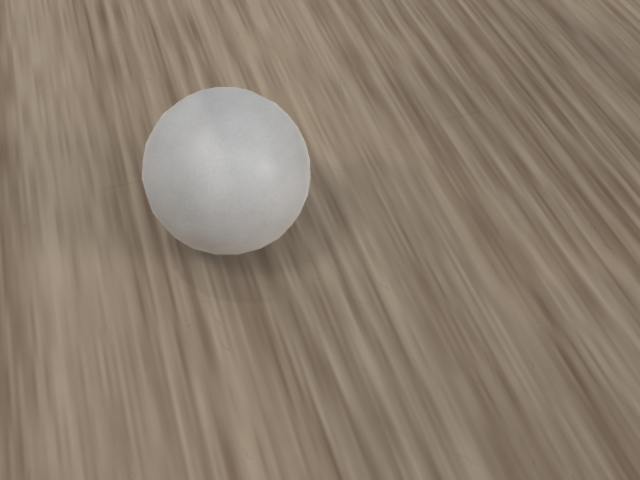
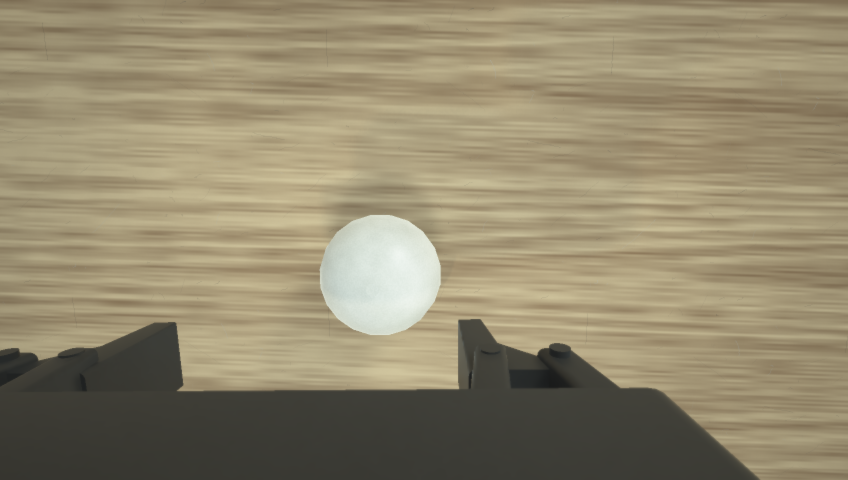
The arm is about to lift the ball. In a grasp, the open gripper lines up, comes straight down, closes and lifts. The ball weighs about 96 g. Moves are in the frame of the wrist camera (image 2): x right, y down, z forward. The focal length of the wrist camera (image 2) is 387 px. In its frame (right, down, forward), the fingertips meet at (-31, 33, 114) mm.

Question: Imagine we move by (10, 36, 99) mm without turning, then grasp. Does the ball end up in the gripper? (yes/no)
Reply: no
